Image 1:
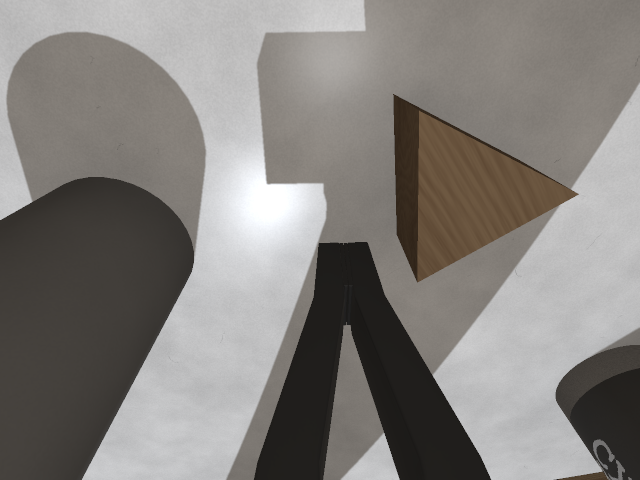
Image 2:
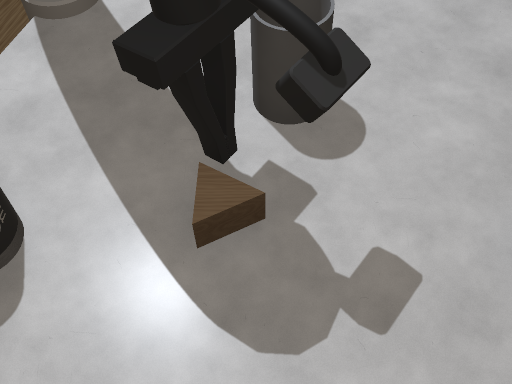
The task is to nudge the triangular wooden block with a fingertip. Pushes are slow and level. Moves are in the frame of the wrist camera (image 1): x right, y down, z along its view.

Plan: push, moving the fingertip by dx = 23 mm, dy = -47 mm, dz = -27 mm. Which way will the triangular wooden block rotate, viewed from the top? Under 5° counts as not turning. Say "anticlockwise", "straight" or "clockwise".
clockwise

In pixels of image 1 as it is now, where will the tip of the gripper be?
(415, 127)

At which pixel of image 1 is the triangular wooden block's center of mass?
(451, 183)
